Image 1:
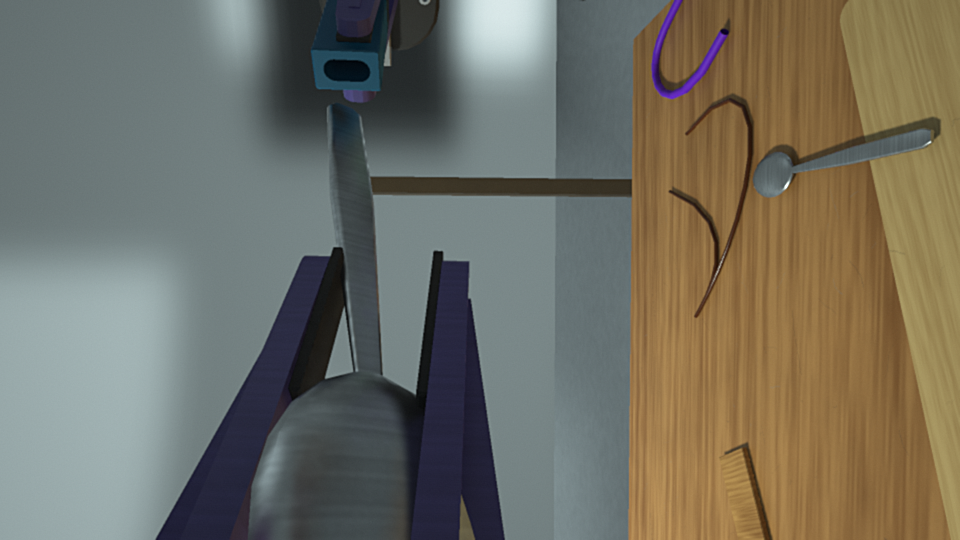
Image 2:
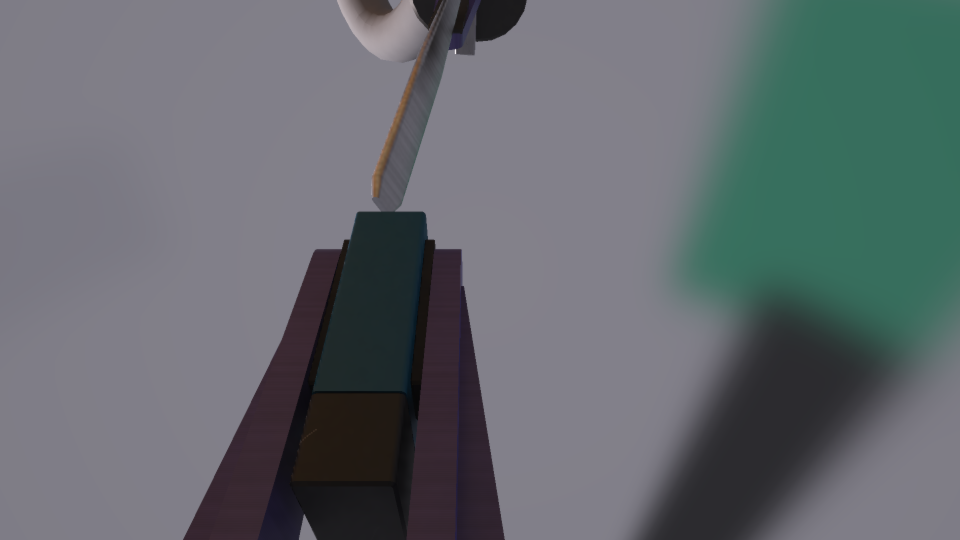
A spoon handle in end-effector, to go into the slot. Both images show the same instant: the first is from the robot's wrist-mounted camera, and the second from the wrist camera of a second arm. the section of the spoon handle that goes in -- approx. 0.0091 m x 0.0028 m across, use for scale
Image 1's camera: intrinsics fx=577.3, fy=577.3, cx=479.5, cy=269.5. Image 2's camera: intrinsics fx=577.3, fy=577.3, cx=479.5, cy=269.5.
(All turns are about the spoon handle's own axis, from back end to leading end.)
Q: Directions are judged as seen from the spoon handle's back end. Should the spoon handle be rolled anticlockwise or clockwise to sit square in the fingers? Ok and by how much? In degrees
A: Anticlockwise, 26 deg

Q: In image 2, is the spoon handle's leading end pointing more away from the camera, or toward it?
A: Toward
